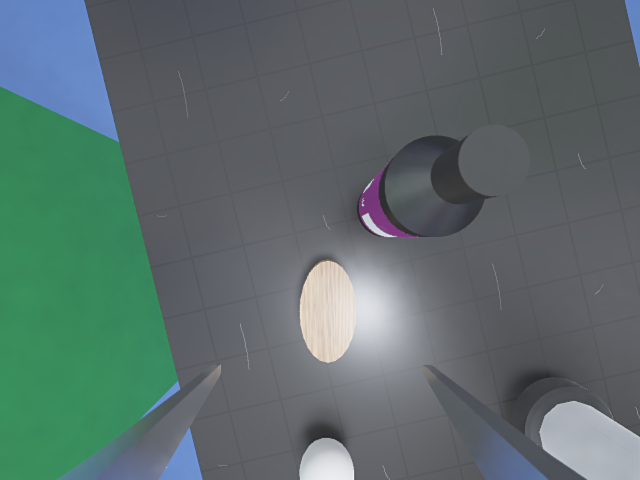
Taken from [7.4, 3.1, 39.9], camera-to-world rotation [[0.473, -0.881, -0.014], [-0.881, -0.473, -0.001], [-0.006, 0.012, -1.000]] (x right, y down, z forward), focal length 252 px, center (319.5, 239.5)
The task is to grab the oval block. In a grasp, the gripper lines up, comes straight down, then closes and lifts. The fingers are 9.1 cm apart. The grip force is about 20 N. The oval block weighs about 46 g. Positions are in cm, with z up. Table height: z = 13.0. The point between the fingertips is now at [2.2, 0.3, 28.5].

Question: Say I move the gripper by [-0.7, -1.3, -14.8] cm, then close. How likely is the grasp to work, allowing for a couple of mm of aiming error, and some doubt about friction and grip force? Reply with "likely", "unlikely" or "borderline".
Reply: likely

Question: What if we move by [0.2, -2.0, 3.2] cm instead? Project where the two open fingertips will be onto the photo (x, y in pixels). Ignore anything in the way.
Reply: [239, 445] and [520, 445]

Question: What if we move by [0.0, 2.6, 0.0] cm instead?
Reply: [170, 342] and [372, 342]

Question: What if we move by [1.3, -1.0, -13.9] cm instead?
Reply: [290, 289] and [382, 289]

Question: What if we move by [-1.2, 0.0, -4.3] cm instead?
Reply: [239, 349] and [385, 349]

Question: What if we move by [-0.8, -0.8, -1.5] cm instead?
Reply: [240, 374] and [417, 374]

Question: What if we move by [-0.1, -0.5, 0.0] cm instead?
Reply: [228, 375] and [430, 376]

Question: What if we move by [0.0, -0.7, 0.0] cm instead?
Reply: [234, 375] and [436, 376]

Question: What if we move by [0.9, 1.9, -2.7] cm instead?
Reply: [217, 313] and [381, 313]
